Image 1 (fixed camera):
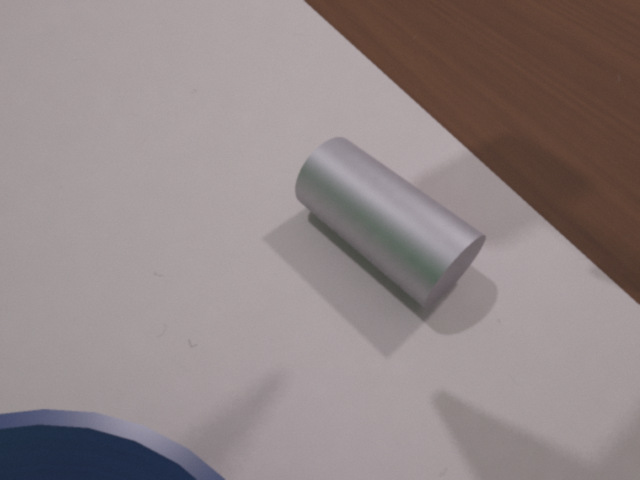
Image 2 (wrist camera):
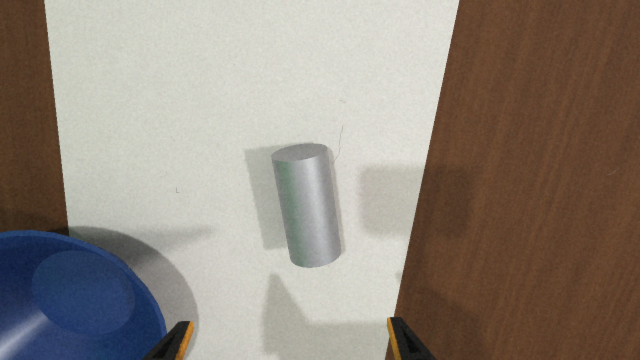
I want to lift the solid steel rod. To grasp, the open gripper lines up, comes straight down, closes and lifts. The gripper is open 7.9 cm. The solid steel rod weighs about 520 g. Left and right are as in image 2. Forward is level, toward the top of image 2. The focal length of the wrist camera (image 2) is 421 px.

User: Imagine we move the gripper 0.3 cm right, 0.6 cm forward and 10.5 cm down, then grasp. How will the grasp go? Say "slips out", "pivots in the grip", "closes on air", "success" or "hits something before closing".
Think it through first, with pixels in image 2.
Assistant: Open fingertips: (240, 206) and (364, 204)
Their height above the table: 1.6 cm
Way in: clear.
The fingers overlap it by 1.8 cm from their tips.
Width at the pads: 3.4 cm
Once gripped, the pads press on it about 5° from head-on.
Weight: about 520 g
Center of mass: (307, 204), 0.1 cm horizontally from the middle of where it's gripped
The pads can hold that.
Answer: success
